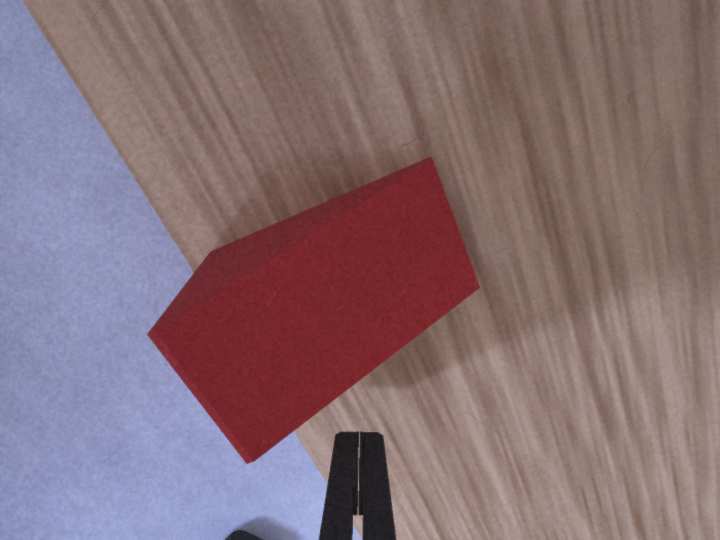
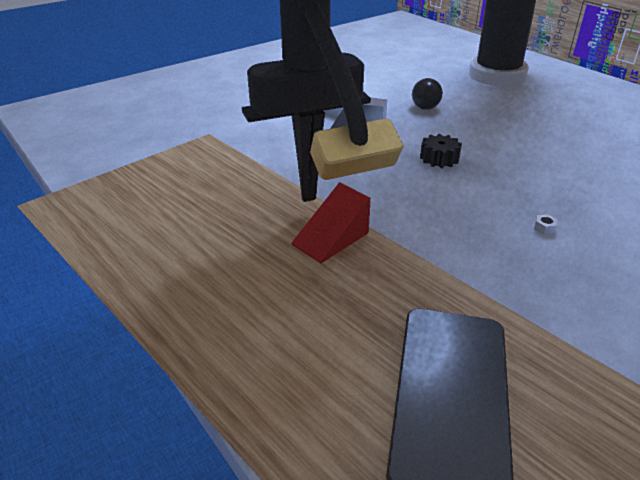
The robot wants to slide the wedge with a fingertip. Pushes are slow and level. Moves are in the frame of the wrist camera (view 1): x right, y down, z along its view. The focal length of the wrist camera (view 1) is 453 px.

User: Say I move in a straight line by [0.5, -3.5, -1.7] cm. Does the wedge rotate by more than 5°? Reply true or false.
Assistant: true

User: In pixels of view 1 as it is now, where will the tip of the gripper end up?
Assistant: [376, 331]

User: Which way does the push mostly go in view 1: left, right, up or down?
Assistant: up

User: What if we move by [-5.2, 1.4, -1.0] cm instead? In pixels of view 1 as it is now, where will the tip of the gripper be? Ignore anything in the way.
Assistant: [177, 498]

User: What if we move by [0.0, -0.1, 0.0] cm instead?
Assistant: [359, 432]
